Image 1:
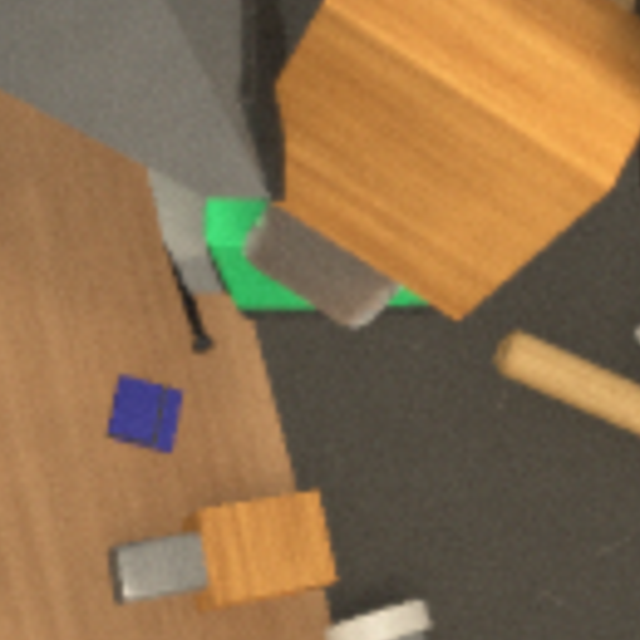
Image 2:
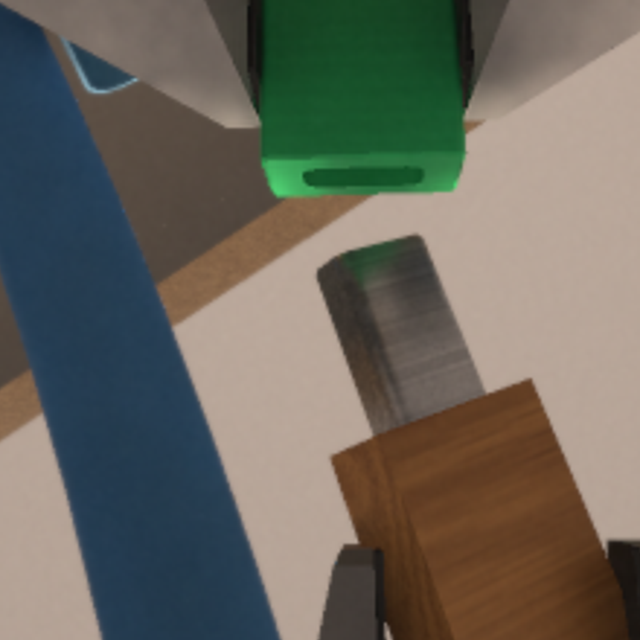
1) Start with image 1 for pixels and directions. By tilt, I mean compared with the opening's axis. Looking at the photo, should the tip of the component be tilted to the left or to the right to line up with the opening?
To the right.
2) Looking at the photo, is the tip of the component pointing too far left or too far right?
It's pointing too far left.
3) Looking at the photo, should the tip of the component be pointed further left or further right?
It should be pointed further right.
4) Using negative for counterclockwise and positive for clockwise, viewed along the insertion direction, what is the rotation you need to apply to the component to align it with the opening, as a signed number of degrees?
-29.8°
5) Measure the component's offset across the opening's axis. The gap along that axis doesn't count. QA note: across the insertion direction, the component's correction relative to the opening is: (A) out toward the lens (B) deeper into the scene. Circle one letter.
B
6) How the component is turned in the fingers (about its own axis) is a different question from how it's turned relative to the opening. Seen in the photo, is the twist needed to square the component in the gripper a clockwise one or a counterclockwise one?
It's a counterclockwise twist.
